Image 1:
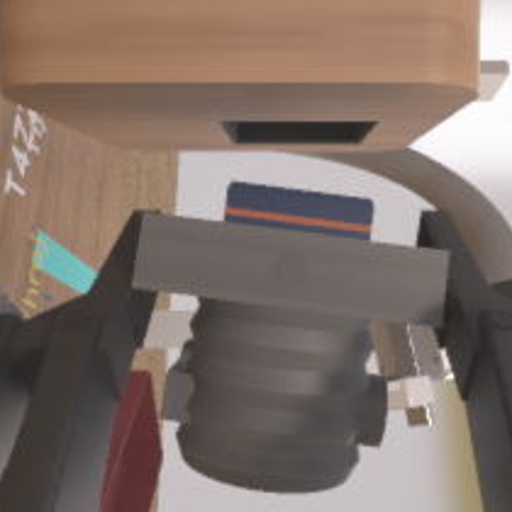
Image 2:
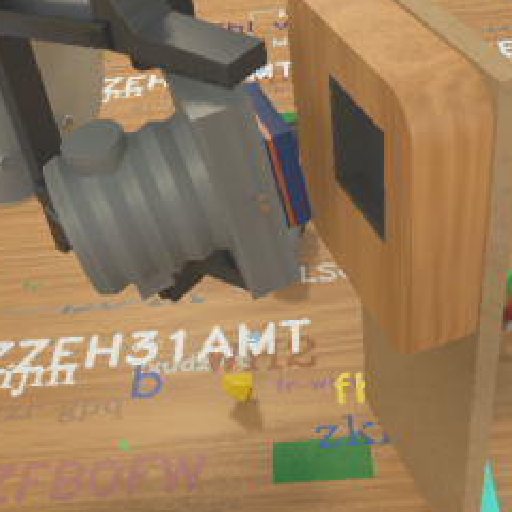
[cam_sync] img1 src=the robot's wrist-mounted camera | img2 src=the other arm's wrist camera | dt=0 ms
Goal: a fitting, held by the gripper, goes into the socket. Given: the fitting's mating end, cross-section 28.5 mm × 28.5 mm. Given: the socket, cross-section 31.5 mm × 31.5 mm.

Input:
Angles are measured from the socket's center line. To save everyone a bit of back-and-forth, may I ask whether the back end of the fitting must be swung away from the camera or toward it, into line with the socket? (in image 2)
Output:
Toward
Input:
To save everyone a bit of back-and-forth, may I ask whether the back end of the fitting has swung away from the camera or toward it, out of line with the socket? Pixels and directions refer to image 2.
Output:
Away
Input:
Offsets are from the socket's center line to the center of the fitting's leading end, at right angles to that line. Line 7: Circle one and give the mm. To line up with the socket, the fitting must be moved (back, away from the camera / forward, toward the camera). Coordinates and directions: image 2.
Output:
Forward, toward the camera, 9.8 mm
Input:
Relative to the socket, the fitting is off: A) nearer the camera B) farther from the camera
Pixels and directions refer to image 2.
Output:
B
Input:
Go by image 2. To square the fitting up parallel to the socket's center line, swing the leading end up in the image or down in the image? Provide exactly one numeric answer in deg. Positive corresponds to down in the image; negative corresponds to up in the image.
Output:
6
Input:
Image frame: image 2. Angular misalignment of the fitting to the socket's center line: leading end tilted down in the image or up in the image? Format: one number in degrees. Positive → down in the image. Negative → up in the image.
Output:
-6
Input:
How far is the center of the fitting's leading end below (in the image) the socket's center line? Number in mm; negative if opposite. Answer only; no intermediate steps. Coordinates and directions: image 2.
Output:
-7.4
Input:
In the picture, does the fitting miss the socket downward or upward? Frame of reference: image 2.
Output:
It misses upward in the picture.
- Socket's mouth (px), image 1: [297, 134]
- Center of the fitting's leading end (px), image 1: [300, 194]
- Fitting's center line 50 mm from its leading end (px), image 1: [271, 419]
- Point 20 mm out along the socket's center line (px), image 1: [297, 218]
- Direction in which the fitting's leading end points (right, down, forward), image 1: [0.13, -0.99, -0.04]
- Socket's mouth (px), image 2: [356, 158]
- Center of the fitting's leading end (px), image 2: [285, 149]
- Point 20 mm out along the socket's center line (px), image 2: [283, 179]
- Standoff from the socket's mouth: 15.1 mm
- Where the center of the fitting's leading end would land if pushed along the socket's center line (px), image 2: [337, 134]
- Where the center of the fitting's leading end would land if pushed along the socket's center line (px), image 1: [300, 124]
